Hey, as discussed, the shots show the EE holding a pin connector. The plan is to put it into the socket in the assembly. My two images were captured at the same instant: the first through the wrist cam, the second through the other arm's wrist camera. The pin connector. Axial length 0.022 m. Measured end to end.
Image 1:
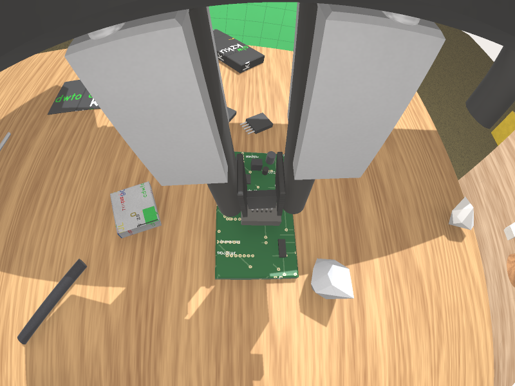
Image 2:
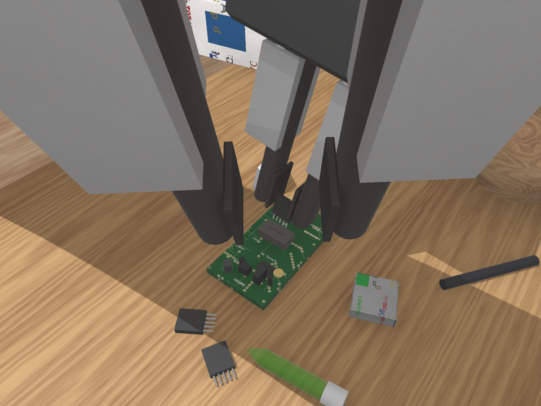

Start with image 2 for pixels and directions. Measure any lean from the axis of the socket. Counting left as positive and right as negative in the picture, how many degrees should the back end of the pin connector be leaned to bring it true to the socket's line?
11°
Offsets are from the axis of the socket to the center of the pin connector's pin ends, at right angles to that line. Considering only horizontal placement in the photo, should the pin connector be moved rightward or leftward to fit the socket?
It should be moved leftward.
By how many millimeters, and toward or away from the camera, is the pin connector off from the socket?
1.0 mm away from the camera.
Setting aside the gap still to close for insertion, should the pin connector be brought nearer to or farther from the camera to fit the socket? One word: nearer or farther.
nearer
